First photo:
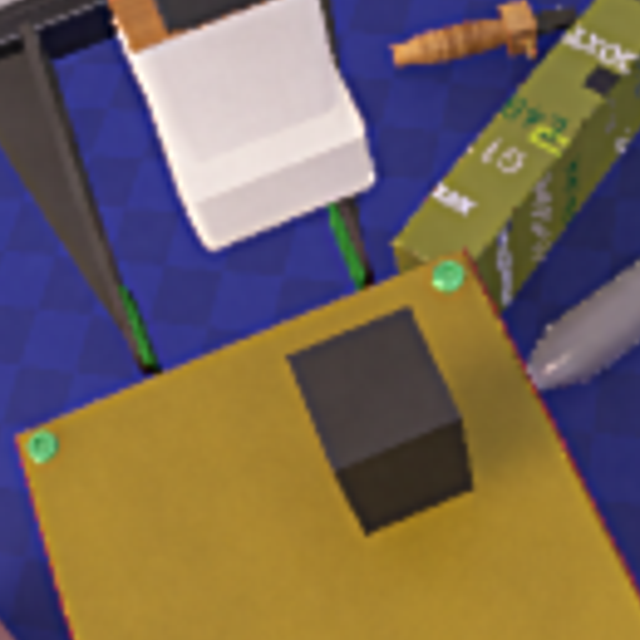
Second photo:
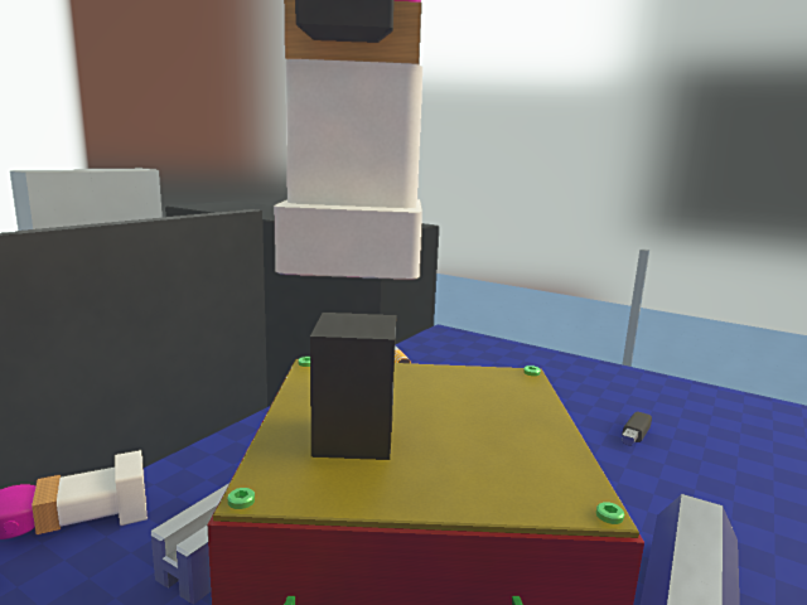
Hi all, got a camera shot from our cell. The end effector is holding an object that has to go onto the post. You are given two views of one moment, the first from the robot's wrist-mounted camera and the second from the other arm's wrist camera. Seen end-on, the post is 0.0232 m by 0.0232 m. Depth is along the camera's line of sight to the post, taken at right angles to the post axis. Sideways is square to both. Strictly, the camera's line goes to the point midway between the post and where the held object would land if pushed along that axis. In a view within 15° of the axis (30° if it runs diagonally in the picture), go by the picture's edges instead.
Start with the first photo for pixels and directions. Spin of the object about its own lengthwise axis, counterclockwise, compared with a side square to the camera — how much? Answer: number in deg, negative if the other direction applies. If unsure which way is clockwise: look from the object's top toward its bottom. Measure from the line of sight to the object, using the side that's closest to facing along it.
2
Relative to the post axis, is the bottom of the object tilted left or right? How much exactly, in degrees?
0 degrees
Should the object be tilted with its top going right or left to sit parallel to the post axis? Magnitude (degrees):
0 degrees
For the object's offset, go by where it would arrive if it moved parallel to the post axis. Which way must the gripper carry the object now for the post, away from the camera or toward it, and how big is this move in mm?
Toward the camera, 34 mm.
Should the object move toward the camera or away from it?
toward
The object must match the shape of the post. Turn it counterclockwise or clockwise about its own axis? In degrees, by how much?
0 degrees
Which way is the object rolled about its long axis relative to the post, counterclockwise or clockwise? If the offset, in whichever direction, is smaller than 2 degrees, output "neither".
neither
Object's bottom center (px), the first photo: (265,151)
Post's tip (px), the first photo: (371,386)
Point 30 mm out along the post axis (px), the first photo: (343,302)
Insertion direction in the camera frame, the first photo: [0.00, 0.44, 0.90]
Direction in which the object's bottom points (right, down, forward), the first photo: [0.00, 0.44, 0.90]
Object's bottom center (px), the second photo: (353,262)
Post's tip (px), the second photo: (356,325)
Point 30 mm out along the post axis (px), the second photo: (358,222)
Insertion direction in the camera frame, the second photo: [-0.04, 0.96, 0.27]
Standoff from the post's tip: 26 mm
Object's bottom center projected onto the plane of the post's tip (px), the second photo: (351,369)
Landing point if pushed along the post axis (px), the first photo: (294,232)
